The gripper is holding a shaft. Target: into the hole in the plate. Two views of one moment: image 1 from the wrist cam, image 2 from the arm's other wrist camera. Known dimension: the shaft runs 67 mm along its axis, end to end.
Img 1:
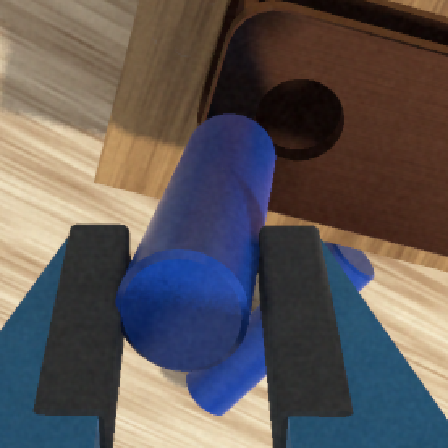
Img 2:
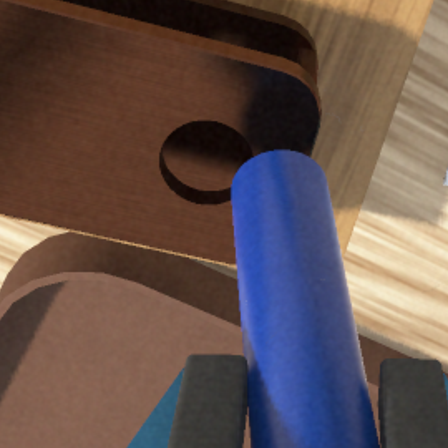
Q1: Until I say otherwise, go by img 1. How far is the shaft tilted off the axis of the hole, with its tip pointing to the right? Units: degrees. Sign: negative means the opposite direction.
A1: 4

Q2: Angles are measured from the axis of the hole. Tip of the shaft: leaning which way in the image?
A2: Right

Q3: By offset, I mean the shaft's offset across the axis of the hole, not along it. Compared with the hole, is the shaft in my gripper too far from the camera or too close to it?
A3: It's too far from the camera.

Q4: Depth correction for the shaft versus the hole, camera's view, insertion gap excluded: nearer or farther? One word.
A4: nearer

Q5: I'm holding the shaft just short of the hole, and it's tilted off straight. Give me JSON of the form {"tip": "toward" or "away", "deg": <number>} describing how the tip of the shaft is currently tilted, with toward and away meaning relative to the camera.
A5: {"tip": "away", "deg": 9}

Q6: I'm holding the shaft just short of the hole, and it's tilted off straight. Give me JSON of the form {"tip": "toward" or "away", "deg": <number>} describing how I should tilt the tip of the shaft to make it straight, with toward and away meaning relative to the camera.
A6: {"tip": "toward", "deg": 9}

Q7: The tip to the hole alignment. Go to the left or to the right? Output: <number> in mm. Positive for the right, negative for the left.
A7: 14

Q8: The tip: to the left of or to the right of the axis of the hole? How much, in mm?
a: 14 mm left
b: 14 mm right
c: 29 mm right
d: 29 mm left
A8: a
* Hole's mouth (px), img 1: (299, 120)
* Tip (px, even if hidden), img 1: (230, 156)
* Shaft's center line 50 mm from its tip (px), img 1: (197, 261)
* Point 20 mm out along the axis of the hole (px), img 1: (305, 165)
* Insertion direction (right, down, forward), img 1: [0.04, -0.45, 0.89]
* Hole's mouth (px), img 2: (206, 163)
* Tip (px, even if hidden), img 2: (279, 186)
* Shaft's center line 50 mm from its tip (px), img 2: (309, 406)
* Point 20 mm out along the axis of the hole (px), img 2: (198, 218)
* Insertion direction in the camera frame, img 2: [-0.02, -0.55, 0.84]
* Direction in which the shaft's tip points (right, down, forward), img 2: [-0.11, -0.66, 0.74]
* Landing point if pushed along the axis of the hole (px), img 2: (279, 154)
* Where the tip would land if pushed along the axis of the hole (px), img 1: (231, 128)

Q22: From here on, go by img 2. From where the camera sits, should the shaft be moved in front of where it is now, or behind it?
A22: behind

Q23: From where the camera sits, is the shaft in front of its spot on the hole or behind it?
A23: in front
